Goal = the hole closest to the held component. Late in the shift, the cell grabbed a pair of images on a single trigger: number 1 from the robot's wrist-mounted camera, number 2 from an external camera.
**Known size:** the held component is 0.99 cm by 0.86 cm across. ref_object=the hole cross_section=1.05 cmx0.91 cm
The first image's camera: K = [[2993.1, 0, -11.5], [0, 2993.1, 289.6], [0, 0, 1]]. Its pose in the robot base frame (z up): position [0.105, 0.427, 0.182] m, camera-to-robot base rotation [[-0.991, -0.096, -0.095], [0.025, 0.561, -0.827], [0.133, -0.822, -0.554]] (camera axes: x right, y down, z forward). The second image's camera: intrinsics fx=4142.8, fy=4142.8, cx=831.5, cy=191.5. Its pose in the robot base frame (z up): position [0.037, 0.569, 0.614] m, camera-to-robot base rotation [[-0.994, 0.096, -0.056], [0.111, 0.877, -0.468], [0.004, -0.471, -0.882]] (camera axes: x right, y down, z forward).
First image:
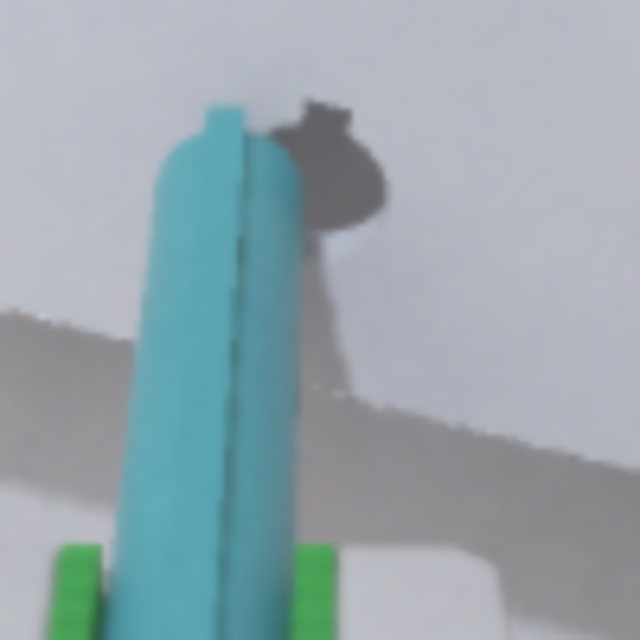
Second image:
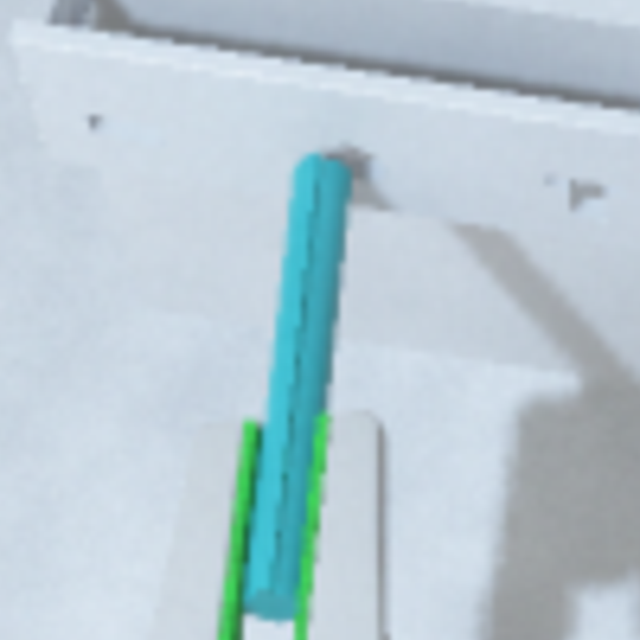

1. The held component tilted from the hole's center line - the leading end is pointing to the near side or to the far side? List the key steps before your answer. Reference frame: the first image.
Leading end at (228, 194)
30 mm back along its center line: (209, 473)
If it were straight, that would be at (118, 491)
The difference has a component of 43.3 px to the near side
At about 16.38 px/mm, that's 43.3 / 16.38 = 2.6 mm
Its tail end leans asin(2.6 / 30) = 5° that way, so its leading end points to the far side
Answer: Far side

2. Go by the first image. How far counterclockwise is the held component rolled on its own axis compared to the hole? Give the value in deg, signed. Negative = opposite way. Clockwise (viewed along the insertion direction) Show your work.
Across its leading end, its midline runs from (155, 194) to (303, 193)
Matched to the hole, that would run from (156, 181) to (301, 207)
So it's rolled about 12° counterclockwise
Answer: 12

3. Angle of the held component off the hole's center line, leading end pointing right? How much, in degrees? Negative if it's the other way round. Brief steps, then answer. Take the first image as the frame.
Leading end at (228, 194)
30 mm back along its center line: (209, 473)
If it were straight, that would be at (118, 491)
The difference has a component of 80.3 px right
At about 20.51 px/mm, that's 80.3 / 20.51 = 3.9 mm
Its tail end leans asin(3.9 / 30) = 7° that way, so its leading end points left
Answer: -7

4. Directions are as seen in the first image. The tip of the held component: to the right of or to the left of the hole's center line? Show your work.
Leading end at (228, 194), hole at (309, 192)
Gap along the axis ≈ 2.1 mm
Pushed straight in, it lands at (235, 176)
Its miss has a component of 75.4 px left
Scale that way ≈ 17.35 px/mm
Offset = 75.4 / 17.35 = 4.3 mm
Answer: Left
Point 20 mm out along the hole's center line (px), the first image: (248, 379)
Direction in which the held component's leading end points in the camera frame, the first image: [0.10, -0.48, 0.87]
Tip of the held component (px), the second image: (322, 173)
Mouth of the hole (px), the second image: (356, 165)
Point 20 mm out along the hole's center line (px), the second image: (324, 288)
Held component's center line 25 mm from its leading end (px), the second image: (306, 324)
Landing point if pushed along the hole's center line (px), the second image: (326, 161)
